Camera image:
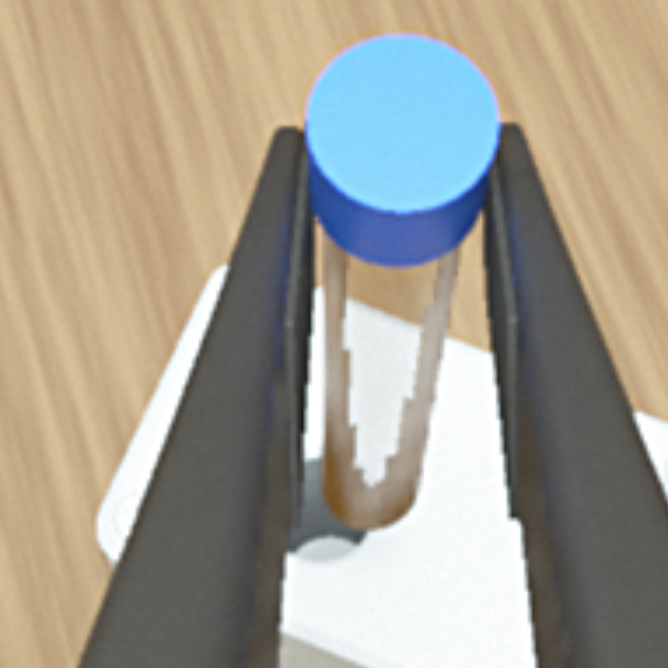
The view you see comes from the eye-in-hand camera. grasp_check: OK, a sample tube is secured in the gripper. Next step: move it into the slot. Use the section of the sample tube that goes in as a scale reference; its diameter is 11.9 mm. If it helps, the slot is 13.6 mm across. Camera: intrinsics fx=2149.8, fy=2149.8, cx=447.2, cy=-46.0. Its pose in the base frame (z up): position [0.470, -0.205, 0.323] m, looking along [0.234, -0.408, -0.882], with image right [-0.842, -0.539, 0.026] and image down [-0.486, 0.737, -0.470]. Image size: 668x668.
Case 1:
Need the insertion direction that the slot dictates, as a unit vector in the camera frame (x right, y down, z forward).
[-0.03, 0.47, 0.88]
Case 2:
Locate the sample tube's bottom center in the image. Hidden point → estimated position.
(371, 482)
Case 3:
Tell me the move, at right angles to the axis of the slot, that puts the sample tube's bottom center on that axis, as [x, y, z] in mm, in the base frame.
[7.1, 1.2, 0.0]
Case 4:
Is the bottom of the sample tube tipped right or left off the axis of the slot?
left
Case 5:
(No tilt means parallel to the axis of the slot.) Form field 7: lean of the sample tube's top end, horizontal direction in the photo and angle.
Right, 2°
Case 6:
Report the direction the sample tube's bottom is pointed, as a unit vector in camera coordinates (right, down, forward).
[-0.05, 0.47, 0.88]
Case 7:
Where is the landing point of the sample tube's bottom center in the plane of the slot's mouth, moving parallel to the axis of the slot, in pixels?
(372, 529)
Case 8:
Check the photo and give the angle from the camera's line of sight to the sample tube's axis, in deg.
15
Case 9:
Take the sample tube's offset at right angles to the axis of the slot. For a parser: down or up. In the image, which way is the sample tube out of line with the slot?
down
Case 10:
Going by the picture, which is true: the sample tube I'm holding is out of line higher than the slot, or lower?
lower
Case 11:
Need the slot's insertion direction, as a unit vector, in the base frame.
[0.00, 0.00, -1.00]
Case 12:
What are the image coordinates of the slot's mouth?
(320, 507)
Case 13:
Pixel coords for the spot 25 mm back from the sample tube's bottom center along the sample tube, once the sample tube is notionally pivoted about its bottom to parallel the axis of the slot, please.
(370, 422)
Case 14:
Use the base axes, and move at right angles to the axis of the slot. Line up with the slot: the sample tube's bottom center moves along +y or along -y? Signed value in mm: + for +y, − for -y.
1.2
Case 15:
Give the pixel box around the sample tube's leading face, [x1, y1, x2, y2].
[325, 437, 416, 527]
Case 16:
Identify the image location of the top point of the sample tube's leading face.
(372, 437)
